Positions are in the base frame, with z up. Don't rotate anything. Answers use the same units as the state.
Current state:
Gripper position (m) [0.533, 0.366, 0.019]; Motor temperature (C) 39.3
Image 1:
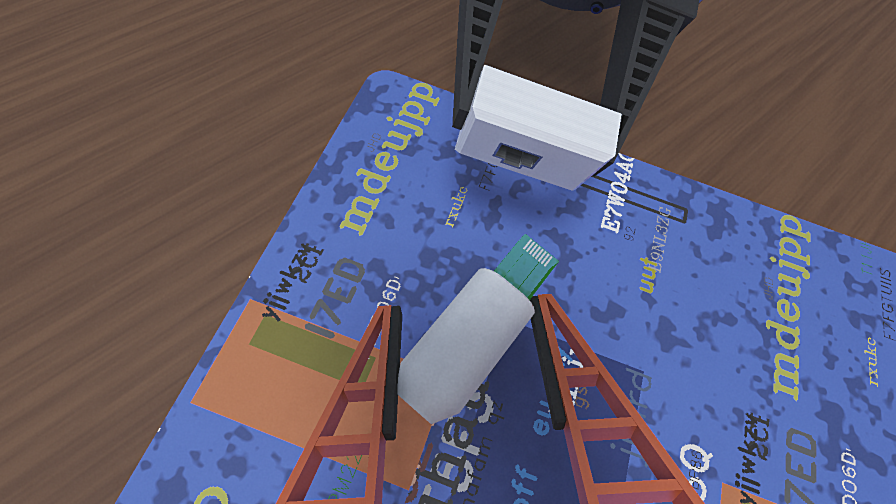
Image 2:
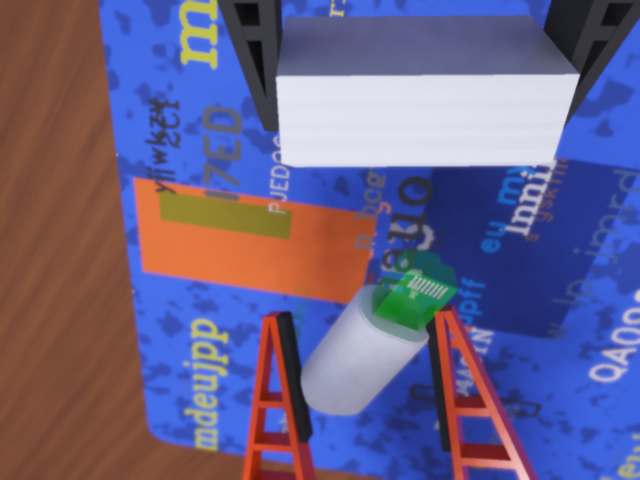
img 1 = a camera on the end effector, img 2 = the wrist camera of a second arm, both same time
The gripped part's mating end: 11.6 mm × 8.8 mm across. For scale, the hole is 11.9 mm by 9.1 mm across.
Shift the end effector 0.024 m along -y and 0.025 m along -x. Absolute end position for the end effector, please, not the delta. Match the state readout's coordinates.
[0.508, 0.342, 0.019]
